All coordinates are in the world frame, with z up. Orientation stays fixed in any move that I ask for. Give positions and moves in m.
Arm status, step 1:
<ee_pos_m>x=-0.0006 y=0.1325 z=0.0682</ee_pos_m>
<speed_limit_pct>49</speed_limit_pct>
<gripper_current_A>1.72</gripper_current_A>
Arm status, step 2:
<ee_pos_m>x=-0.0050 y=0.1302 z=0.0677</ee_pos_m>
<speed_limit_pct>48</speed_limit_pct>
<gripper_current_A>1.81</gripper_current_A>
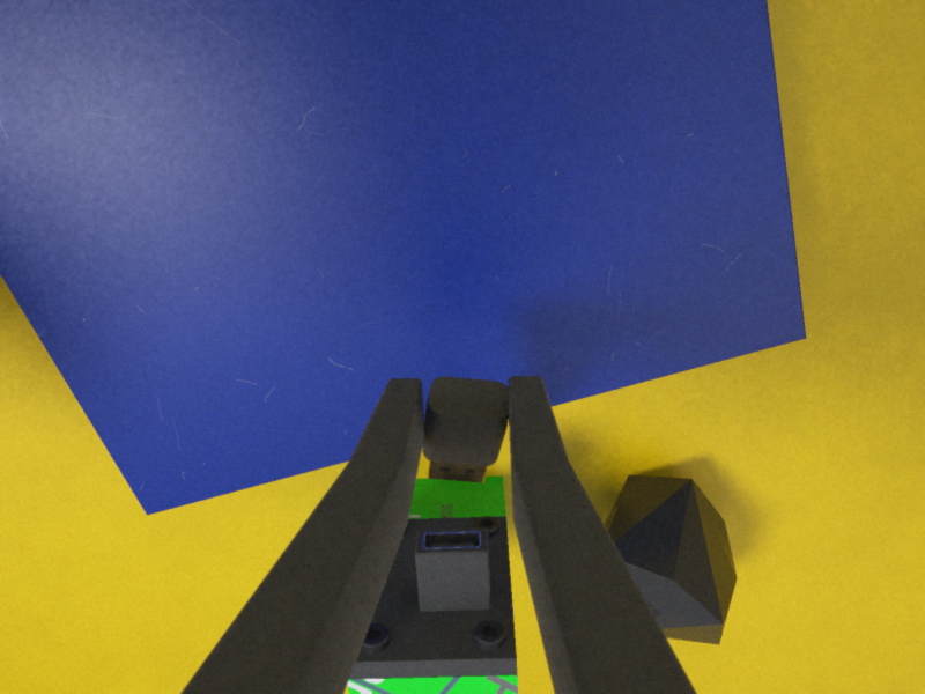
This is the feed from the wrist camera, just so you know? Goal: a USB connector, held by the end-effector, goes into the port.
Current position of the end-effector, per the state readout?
x=-0.0050 y=0.1302 z=0.0677
